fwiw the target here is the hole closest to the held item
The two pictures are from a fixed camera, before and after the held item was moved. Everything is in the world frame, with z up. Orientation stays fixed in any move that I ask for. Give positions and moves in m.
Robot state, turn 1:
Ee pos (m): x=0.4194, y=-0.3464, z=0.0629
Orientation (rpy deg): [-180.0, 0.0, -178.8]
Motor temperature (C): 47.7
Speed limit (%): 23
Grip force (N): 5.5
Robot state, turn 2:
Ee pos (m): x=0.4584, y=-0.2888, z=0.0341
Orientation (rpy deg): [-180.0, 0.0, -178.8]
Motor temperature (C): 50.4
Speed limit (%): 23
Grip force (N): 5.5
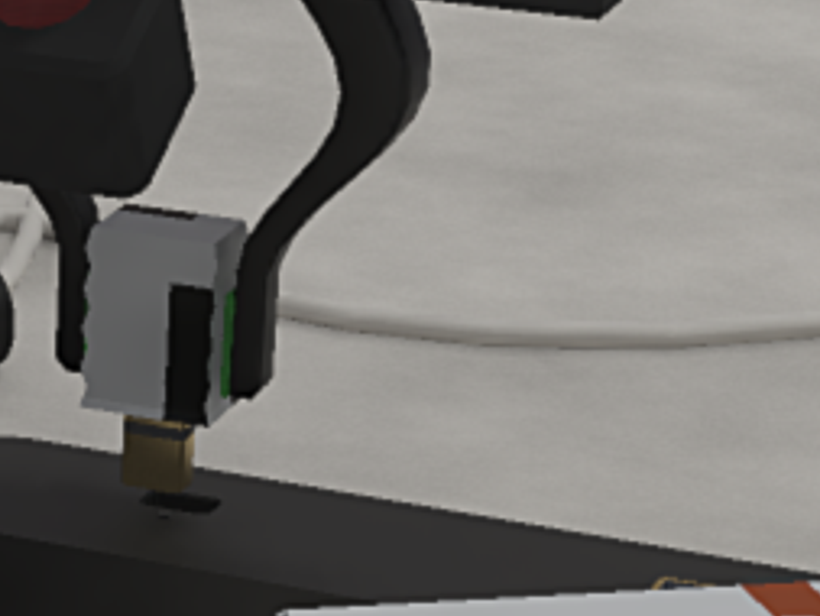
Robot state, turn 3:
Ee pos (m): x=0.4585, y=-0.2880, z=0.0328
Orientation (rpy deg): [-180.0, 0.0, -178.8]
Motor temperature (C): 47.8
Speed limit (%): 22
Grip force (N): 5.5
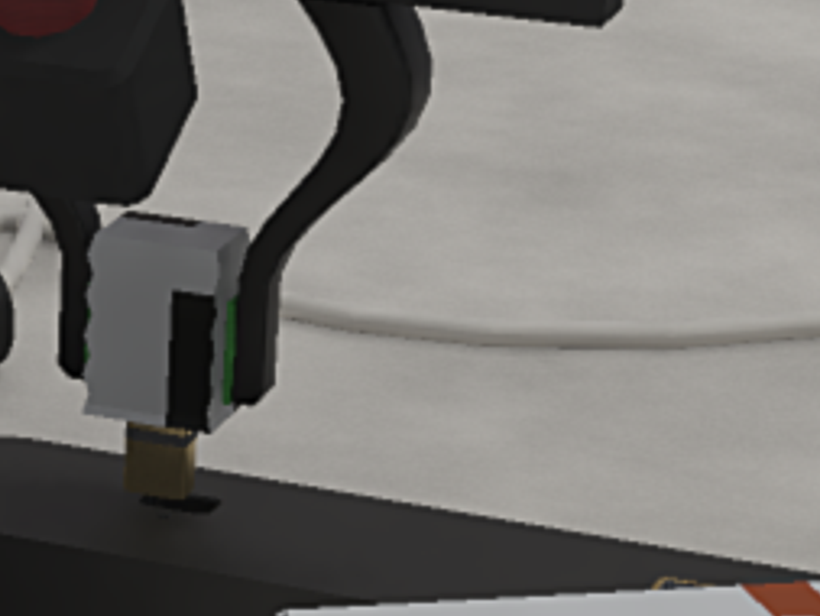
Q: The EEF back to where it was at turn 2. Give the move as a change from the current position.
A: x=-0.0001, y=-0.0008, z=0.0013

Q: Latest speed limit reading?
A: 22%
